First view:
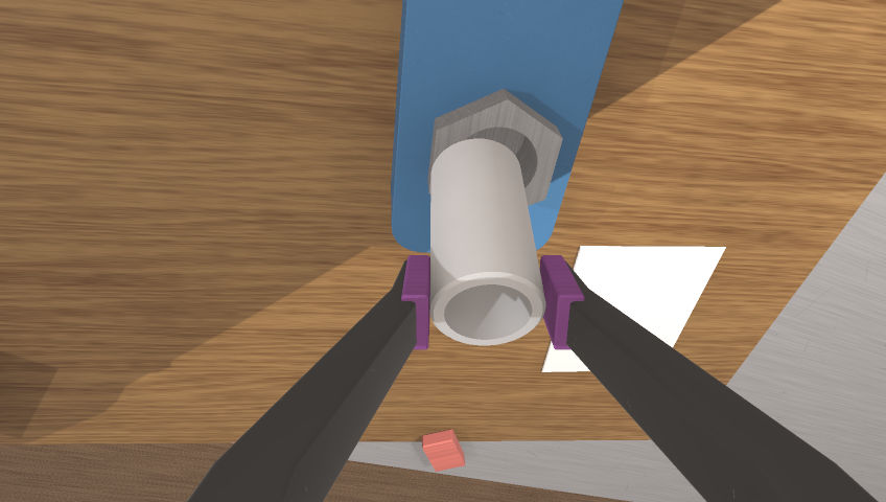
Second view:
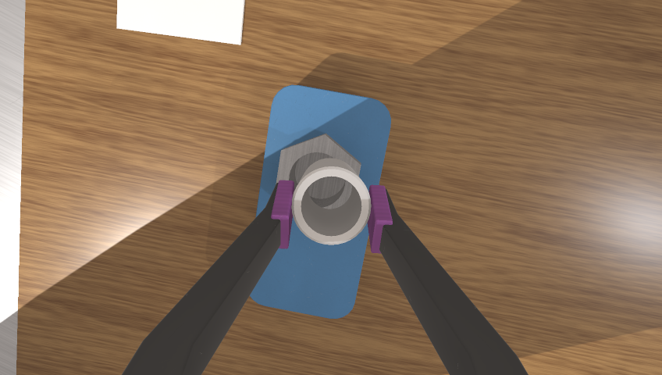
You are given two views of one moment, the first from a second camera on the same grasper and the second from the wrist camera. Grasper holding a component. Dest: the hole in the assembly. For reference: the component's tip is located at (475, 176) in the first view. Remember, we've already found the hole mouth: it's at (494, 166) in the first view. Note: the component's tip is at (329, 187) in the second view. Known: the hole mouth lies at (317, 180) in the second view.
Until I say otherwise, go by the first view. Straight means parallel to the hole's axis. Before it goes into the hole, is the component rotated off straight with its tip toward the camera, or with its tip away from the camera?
It's rotated with its tip toward the camera.

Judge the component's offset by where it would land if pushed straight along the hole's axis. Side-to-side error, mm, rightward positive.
-6.5 mm

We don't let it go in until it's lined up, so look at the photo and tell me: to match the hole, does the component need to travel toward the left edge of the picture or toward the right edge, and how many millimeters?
Toward the right edge, 6.5 mm

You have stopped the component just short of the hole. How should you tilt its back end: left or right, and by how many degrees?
Right, 5°

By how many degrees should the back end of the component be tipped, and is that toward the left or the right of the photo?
5°, toward the right.

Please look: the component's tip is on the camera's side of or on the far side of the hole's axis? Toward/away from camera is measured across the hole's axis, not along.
Camera's side

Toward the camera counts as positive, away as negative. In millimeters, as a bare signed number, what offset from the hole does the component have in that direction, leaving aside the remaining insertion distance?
3.2

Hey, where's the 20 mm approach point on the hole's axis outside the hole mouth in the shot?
(504, 202)

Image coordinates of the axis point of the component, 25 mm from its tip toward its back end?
(480, 231)

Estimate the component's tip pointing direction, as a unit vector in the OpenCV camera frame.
[-0.01, -0.71, 0.71]

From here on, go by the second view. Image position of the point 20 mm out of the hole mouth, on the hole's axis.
(312, 188)

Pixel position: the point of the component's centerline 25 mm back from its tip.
(330, 194)

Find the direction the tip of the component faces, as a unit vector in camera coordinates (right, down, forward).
[-0.01, -0.13, 0.99]

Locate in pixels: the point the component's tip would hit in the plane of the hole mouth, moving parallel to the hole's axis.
(330, 184)

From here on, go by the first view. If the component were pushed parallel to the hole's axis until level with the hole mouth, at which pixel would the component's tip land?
(472, 164)

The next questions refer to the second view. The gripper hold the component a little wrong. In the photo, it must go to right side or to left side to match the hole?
Left side

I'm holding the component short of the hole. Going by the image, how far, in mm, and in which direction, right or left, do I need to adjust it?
7.0 mm, left
